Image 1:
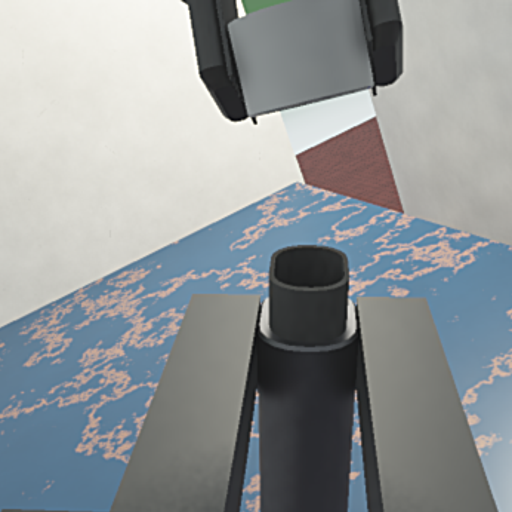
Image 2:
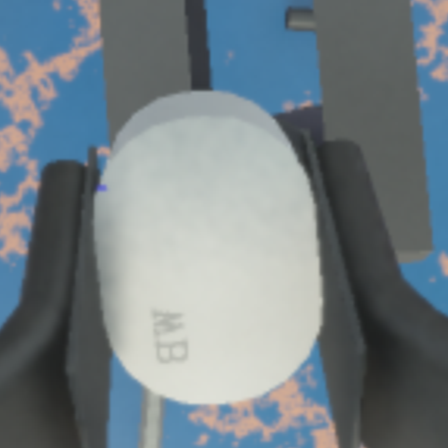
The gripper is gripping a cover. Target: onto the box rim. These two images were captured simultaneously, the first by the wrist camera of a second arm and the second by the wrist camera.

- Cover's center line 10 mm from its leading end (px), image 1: (297, 34)

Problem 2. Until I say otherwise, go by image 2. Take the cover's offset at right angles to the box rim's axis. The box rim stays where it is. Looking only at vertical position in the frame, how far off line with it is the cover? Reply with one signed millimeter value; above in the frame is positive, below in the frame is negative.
+4.4 mm
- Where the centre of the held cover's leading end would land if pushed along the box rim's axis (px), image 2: (253, 184)
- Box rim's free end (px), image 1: (309, 266)

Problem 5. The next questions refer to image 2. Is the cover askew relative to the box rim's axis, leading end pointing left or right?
Left

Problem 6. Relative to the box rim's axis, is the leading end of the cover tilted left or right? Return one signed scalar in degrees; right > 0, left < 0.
-14
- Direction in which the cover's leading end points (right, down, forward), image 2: [0.00, -0.12, 0.99]
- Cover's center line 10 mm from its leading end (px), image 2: (207, 251)

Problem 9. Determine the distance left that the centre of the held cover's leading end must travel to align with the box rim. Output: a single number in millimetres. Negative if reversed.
-0.1

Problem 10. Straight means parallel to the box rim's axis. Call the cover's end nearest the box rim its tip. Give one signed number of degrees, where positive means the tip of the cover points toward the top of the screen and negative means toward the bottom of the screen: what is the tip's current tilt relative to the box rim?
10

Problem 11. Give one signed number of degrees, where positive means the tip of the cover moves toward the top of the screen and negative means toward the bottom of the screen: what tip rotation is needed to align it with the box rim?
-10
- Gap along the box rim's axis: 29.3 mm
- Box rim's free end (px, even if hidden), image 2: (254, 217)
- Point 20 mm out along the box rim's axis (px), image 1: (311, 155)
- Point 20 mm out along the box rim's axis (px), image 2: (224, 243)
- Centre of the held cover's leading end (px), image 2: (204, 216)
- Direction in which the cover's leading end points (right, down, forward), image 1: [0.22, 0.92, 0.31]

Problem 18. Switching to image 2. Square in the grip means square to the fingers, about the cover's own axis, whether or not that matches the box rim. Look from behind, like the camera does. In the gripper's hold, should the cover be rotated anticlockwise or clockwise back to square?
It should be rotated clockwise by 2 degrees.
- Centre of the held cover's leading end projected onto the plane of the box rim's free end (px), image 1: (307, 275)
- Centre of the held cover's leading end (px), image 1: (311, 103)
